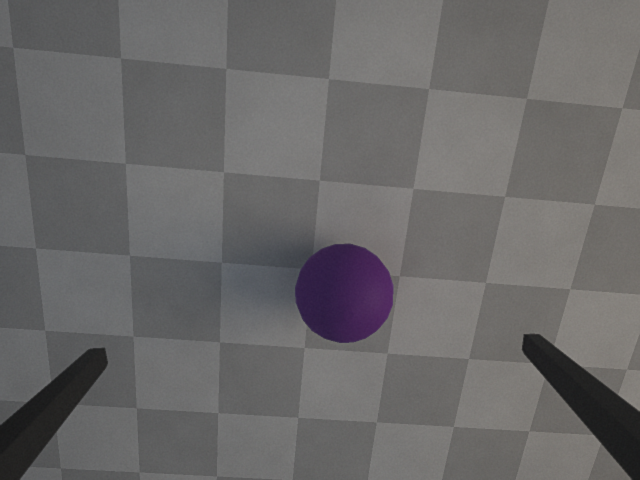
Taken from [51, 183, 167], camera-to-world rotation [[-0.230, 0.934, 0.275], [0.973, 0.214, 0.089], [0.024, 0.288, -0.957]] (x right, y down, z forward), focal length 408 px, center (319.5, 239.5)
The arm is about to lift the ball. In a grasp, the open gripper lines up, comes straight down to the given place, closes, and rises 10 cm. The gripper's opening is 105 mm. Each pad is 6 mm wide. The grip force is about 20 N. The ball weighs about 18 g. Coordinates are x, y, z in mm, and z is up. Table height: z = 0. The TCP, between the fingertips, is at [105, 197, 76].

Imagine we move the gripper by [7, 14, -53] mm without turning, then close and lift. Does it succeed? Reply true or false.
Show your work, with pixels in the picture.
Open fingertips: [207, 300] and [480, 291]
Their height above the table: 23 mm
Way in: clear.
The fingers overlap it by 15 mm from their tips.
Width at the pads: 36 mm
Once gripped, the pads press on it about 10° from head-on.
Weight: about 18 g
Center of mass: [344, 292], 0 mm horizontally from the middle of where it's gripped
The pads can hold that.
Answer: true
